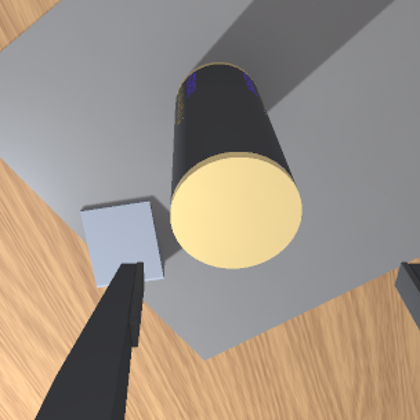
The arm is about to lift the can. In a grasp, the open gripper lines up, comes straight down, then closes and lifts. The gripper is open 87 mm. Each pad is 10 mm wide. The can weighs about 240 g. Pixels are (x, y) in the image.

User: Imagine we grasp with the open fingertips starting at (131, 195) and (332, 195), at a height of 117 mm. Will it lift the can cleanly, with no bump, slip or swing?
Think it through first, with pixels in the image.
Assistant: Way in: clear.
The fingers overlap it by 17 mm from their tips.
Width at the pads: 52 mm
Once gripped, the pads press on it head-on.
Weight: about 240 g
Center of mass: (224, 148), 0 mm horizontally from the middle of where it's gripped
The pads can hold that.
Answer: Yes.
